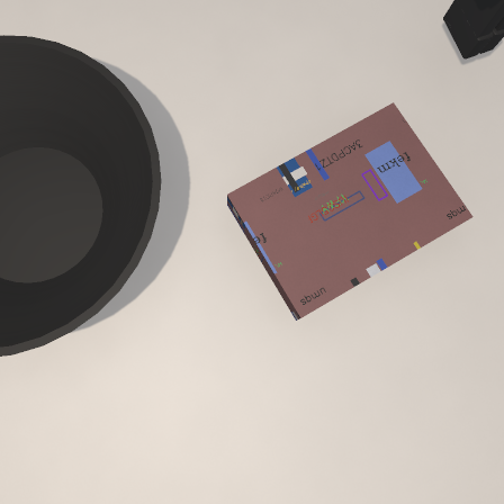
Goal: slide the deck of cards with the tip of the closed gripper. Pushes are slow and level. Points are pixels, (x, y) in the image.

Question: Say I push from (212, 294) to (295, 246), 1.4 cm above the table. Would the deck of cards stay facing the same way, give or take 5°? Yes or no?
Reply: Yes
